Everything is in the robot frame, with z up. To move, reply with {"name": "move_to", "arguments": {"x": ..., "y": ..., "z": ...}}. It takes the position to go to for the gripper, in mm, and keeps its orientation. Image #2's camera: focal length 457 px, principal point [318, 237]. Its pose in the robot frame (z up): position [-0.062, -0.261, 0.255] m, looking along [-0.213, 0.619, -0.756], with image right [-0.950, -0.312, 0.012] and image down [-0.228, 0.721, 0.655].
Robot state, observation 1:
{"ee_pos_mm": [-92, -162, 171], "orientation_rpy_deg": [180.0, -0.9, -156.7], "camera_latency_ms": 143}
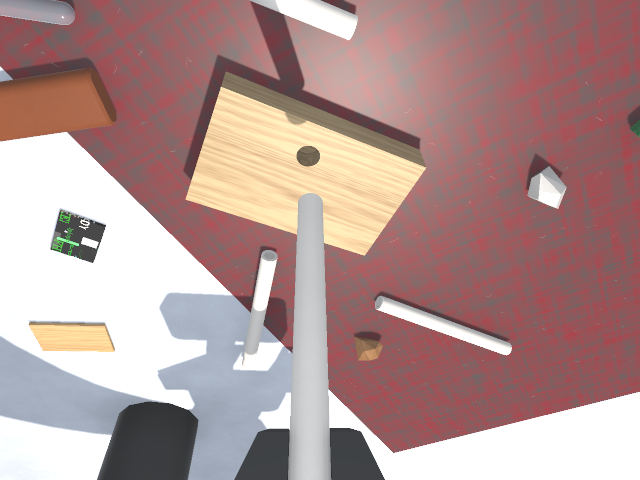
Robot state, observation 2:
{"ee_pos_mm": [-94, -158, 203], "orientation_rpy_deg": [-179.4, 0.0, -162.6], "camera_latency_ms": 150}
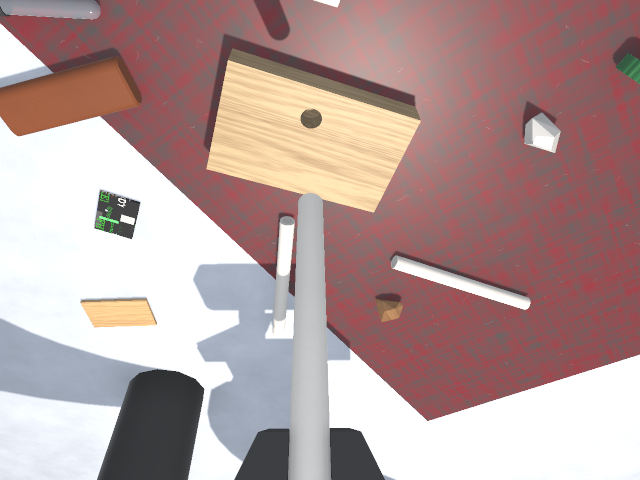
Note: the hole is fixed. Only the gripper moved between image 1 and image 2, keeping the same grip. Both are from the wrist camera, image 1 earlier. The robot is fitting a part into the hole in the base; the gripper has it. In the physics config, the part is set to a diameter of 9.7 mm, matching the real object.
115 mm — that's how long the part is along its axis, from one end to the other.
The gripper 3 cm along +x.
{"name": "move_to", "arguments": {"x": -64, "y": -158, "z": 203}}
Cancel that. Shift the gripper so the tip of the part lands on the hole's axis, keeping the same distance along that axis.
{"name": "move_to", "arguments": {"x": -94, "y": -158, "z": 203}}
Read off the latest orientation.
[-179.4, 0.0, -162.6]
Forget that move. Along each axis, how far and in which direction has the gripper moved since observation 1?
[-2, 4, 32]
